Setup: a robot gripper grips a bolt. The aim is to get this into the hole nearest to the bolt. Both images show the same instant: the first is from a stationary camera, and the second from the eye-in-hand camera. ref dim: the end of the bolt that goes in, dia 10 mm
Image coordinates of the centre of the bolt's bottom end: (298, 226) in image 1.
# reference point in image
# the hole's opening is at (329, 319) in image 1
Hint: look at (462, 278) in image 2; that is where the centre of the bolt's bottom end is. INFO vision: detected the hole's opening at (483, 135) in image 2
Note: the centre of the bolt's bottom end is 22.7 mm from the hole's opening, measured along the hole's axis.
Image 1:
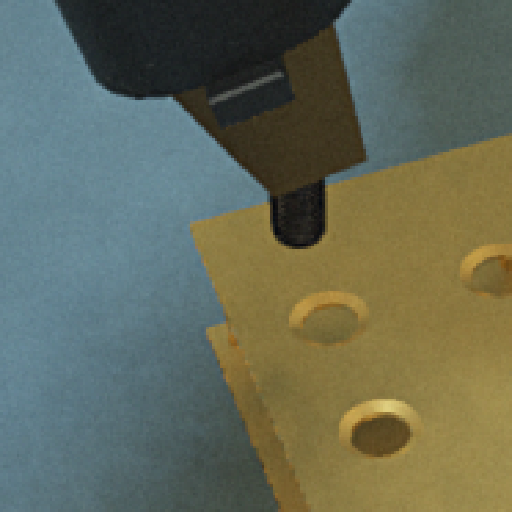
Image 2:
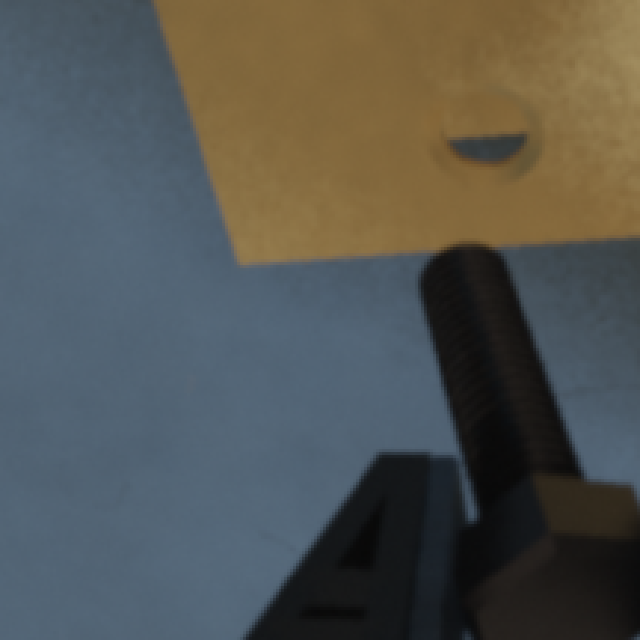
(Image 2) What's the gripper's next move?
Tilt the bolt's tail end 17 degrees to the left and 5 degrees away from the viewer, pivoting on its leading end. Shift the bolt 0.5 mm to the left and 3.2 mm toward the viewer. Then push it straight in.
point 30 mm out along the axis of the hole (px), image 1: (312, 191)
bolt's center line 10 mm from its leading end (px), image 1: (297, 195)
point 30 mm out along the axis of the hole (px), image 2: (453, 299)
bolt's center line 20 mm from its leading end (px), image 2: (503, 406)
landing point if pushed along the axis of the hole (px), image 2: (484, 158)
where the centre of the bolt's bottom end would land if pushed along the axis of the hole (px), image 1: (311, 322)
